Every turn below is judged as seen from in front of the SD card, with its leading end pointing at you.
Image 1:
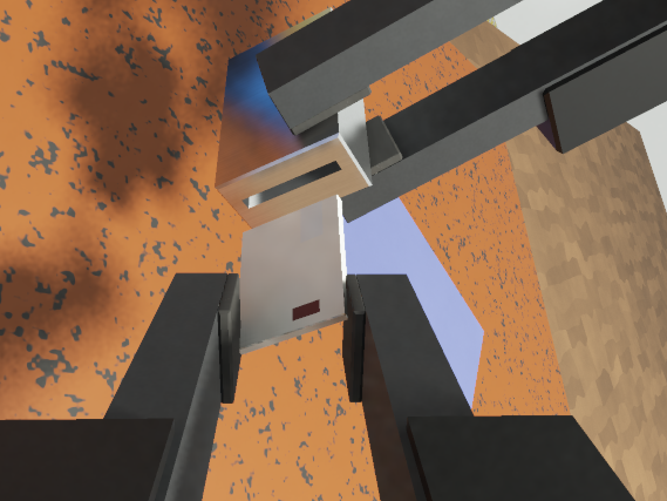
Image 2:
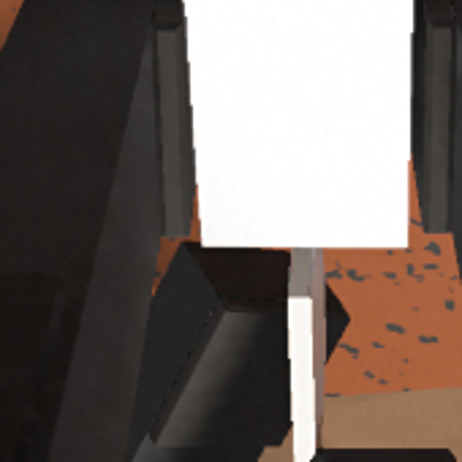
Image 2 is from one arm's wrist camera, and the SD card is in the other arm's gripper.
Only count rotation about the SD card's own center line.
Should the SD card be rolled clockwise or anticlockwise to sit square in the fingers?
Anticlockwise
